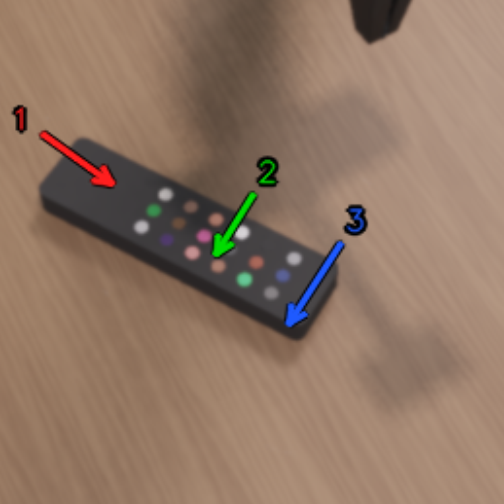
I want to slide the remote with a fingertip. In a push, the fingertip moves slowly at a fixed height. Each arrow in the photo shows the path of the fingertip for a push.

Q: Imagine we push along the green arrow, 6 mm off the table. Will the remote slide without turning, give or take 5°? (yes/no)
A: no
